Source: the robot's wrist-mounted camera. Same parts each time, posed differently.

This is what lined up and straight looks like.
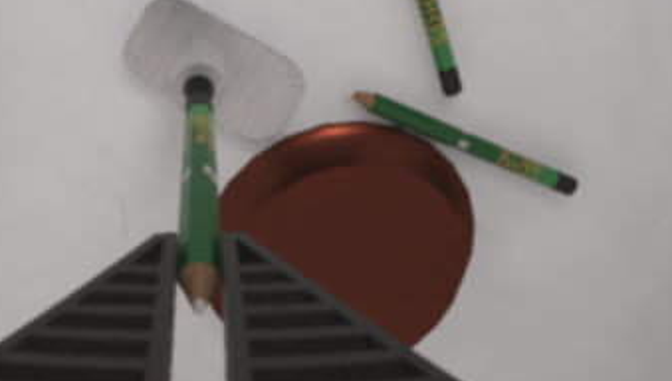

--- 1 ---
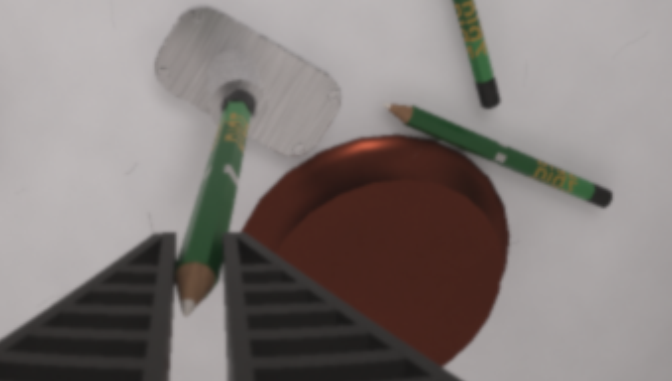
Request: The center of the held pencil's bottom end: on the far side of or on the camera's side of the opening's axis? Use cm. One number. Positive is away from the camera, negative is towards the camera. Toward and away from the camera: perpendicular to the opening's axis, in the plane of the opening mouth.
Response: -0.32
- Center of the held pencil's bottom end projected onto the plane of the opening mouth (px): x=238, y=98
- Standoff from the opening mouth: 0.43 cm

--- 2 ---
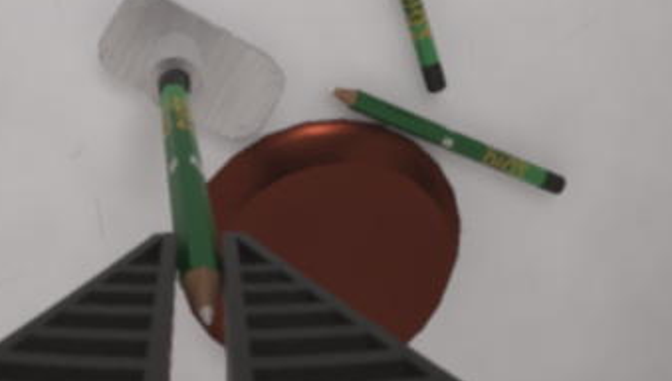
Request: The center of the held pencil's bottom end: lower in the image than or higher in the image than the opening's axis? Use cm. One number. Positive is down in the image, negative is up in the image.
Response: -0.32
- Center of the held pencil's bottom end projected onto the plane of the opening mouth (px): x=171, y=75
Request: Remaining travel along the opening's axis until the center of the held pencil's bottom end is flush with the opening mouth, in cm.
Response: Unclear from nearly end-on: about 0.00 to 1.90 cm. A look from the side would settle it.
